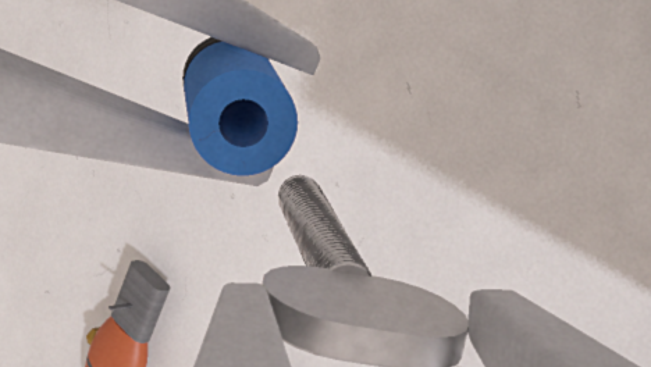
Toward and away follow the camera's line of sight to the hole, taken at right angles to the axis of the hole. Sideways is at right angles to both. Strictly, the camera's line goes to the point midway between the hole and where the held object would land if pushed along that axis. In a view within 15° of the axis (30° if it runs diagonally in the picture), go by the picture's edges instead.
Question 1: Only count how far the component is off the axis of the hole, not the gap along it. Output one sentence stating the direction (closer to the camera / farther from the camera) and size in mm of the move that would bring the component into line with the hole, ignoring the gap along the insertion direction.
Move it 9.7 mm closer to the camera.
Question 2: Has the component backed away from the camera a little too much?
Yes
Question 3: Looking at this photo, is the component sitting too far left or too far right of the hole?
It's sitting too far right.
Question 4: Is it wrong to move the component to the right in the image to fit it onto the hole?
Yes
